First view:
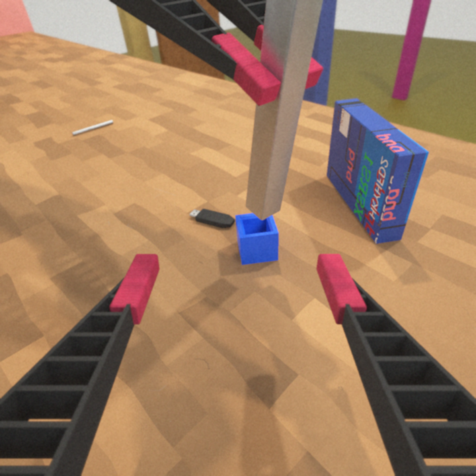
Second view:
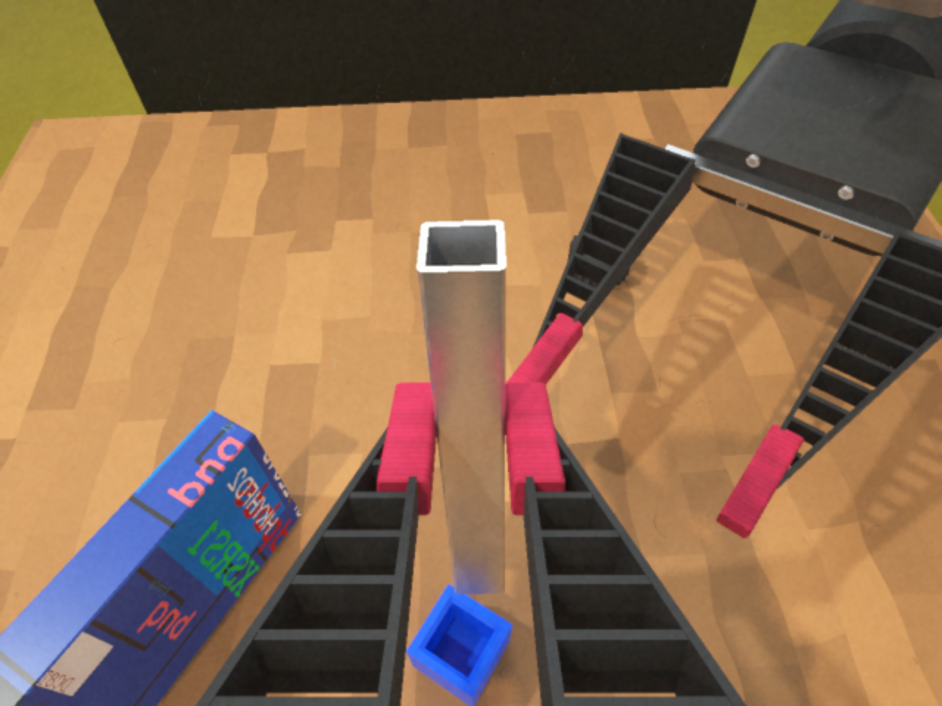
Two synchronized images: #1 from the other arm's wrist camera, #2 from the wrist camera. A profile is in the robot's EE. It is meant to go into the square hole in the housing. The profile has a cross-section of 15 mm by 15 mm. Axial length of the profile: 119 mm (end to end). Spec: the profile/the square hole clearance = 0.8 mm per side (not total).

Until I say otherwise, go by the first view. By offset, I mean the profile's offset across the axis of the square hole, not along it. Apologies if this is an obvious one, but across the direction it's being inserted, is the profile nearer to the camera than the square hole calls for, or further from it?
nearer
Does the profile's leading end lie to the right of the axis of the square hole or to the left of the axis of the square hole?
Right
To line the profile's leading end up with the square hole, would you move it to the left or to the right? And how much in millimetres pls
Left, 4 mm
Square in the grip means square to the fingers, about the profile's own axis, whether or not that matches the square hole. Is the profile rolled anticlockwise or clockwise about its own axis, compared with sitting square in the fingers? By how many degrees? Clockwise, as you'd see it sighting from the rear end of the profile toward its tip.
Clockwise, 0.2°
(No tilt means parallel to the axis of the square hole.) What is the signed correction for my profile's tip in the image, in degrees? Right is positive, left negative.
7.4°
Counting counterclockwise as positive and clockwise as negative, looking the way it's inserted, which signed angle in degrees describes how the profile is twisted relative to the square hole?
31.8°
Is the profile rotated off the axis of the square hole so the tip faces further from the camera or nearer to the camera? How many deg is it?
Further, 6.6°
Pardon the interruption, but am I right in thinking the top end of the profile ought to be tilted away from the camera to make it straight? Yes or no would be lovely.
Yes
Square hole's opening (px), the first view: x=256, y=223
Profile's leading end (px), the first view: x=262, y=208
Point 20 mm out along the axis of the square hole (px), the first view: x=255, y=198
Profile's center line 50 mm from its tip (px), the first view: x=274, y=128
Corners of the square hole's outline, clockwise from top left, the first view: x=242, y=218, x=266, y=215, x=270, y=230, x=245, y=233
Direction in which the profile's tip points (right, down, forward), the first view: [-0.06, 0.68, 0.73]
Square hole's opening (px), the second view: x=459, y=637
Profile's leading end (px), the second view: x=479, y=570
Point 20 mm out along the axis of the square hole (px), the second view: x=458, y=622
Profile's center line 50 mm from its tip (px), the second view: x=474, y=474
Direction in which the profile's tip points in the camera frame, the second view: [0.04, 0.72, 0.69]
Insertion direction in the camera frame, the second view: [0.01, 0.59, 0.81]
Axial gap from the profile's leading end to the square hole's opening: 23 mm
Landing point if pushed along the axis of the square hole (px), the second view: x=479, y=591
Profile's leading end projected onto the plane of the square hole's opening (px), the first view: x=263, y=238
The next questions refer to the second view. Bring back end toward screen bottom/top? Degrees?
Toward screen bottom, 9.8°
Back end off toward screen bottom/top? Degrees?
Toward screen top, 9.8°
